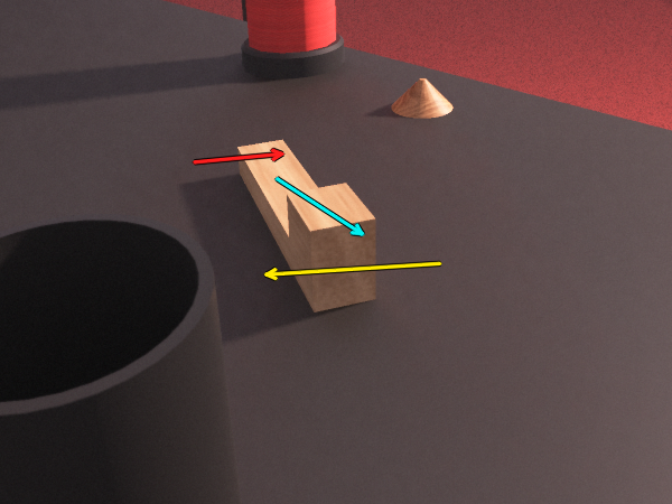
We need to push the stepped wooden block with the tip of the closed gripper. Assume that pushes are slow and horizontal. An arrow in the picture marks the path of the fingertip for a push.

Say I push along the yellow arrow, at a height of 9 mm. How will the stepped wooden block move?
It slides, and turns clockwise by about 35° (seen from above).

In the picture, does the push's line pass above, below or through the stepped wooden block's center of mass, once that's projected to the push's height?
Below it

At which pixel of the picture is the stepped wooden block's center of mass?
(302, 215)

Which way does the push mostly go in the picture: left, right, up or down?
left

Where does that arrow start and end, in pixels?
From (439, 263) to (266, 274)
